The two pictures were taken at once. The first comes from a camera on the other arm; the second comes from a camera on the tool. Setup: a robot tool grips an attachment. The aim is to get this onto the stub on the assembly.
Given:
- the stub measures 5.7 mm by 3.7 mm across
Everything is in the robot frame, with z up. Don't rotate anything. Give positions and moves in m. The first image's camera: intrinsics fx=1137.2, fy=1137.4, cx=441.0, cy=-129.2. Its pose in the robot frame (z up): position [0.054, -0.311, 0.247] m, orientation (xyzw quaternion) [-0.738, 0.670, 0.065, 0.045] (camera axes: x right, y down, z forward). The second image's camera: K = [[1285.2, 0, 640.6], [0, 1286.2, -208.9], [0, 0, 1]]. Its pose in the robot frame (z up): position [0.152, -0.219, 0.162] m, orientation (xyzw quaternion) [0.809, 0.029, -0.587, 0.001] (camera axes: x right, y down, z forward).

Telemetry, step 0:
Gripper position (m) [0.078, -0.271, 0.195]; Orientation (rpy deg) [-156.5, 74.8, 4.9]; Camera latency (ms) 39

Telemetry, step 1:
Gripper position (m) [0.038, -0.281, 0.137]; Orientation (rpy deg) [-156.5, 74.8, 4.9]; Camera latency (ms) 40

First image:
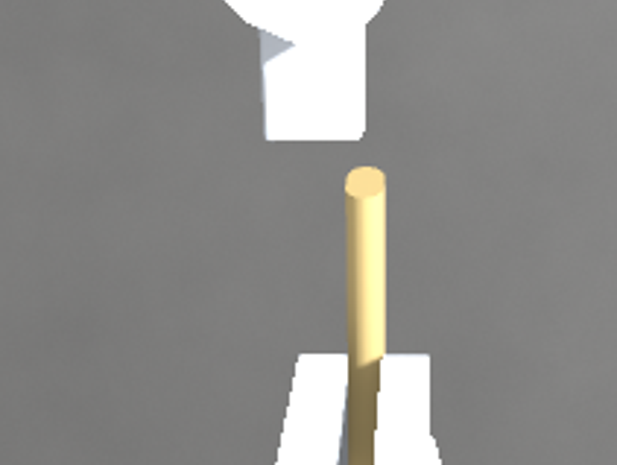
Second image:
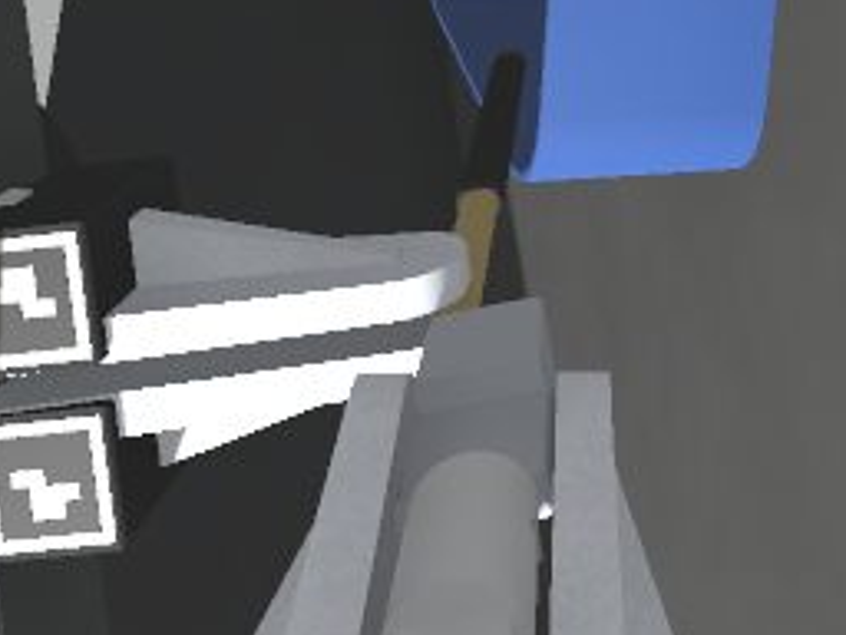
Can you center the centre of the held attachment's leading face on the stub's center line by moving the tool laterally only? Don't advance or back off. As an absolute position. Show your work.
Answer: Now at [0.038, -0.281, 0.137]
Move by [-0.001, -0.006, 0.006]
x: 0.038 - 0.001 = 0.037
y: -0.281 - 0.006 = -0.287
z: 0.137 + 0.006 = 0.143
Final answer: [0.037, -0.287, 0.143]
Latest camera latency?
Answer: 40 ms
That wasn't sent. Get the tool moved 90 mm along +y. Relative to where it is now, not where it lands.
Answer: [0.000, 0.090, 0.000]
